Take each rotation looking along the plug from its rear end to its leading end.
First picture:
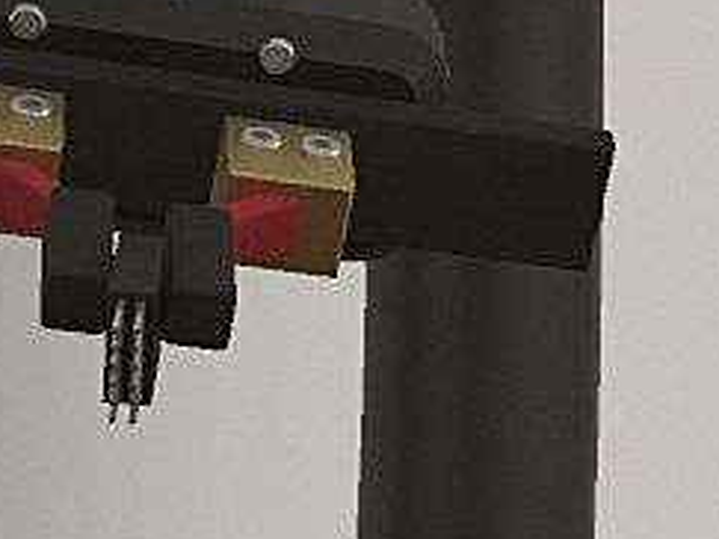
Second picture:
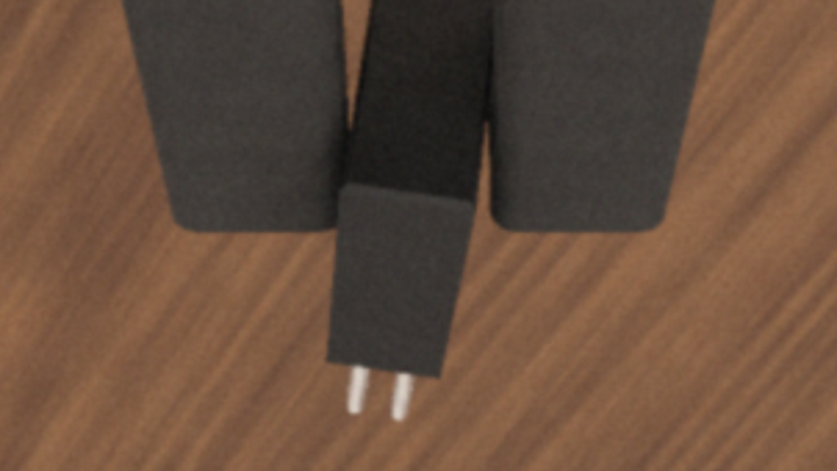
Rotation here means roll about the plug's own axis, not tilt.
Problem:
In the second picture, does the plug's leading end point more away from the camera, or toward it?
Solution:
away

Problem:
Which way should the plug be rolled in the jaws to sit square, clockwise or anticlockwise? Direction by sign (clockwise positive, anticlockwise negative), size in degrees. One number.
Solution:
-6
